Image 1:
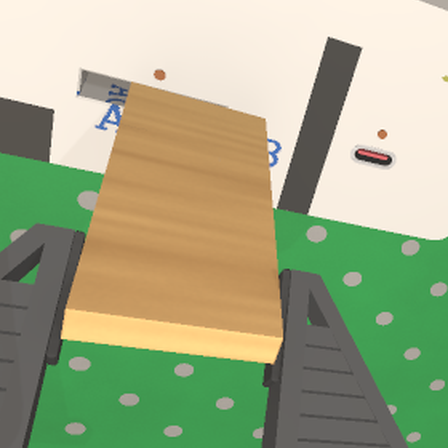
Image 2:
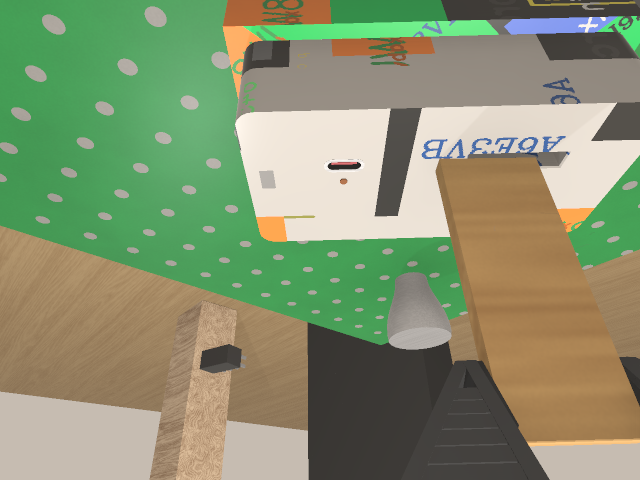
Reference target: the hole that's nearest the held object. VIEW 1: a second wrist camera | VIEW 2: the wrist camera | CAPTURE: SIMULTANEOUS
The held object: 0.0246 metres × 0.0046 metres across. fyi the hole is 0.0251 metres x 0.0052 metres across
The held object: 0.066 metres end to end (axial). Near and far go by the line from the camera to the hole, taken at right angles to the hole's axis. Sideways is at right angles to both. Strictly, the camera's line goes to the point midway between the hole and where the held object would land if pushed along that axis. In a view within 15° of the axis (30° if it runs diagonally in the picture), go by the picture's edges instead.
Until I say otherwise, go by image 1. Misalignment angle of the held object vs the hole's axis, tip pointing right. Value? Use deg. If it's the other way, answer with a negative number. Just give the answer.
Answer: 0

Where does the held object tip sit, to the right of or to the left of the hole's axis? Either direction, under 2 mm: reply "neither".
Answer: right

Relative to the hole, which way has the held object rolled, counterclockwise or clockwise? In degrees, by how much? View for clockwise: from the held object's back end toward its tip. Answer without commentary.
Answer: 1 deg clockwise
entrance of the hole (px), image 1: (155, 102)
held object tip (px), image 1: (198, 111)
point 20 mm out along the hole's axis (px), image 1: (144, 151)
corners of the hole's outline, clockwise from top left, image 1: (81, 70), (226, 107), (221, 131), (78, 96)
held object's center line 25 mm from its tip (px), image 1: (193, 174)
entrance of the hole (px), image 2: (515, 161)
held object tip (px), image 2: (484, 163)
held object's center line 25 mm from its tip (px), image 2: (510, 245)
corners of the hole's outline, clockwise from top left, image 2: (469, 155), (568, 152), (559, 166), (463, 169)
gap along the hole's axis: 0.2 mm
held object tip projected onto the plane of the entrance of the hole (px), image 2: (484, 163)
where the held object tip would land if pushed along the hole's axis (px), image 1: (198, 110)

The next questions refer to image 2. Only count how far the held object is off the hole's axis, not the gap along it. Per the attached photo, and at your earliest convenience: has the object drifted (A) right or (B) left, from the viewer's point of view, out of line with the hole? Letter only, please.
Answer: B

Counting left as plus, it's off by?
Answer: 7.1 mm
